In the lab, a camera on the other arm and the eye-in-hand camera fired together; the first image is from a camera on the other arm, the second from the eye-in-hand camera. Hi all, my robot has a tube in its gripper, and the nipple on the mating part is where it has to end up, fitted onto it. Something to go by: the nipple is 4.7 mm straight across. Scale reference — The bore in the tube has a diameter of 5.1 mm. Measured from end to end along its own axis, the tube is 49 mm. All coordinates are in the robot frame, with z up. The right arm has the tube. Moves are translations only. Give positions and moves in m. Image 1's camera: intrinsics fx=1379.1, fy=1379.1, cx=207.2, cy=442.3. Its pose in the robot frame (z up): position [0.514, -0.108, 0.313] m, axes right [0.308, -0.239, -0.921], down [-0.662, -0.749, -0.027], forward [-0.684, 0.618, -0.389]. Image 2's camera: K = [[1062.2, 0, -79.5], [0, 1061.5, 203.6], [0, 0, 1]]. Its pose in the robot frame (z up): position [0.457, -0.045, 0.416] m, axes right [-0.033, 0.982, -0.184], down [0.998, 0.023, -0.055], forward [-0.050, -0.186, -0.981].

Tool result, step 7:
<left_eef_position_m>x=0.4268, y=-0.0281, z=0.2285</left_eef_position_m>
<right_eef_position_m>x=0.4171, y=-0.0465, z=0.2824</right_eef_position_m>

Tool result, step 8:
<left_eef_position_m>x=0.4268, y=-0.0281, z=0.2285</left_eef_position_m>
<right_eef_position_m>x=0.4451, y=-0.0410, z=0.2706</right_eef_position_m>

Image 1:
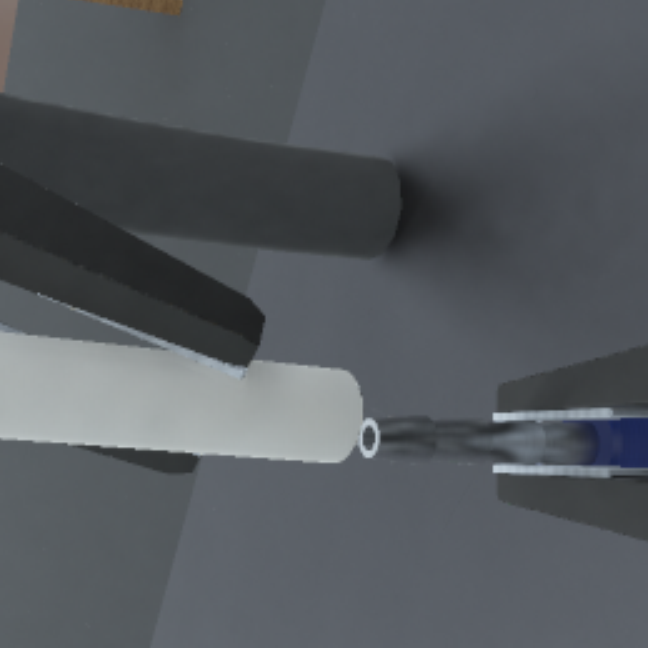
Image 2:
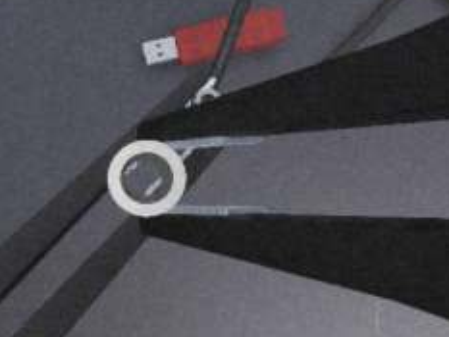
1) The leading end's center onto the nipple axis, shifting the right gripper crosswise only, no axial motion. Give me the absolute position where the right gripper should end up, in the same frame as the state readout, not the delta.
x=0.4322, y=-0.0314, z=0.2709
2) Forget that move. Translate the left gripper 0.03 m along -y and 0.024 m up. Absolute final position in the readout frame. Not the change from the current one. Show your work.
Now at x=0.4268, y=-0.0281, z=0.2285
Move by x=0.0000, y=-0.0300, z=0.0240
x: 0.4268 + 0.0000 = 0.4268
y: -0.0281 - 0.0300 = -0.0581
z: 0.2285 + 0.0240 = 0.2525
=> x=0.4268, y=-0.0581, z=0.2525
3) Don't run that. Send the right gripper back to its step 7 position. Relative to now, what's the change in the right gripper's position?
x=-0.0280, y=-0.0055, z=0.0118
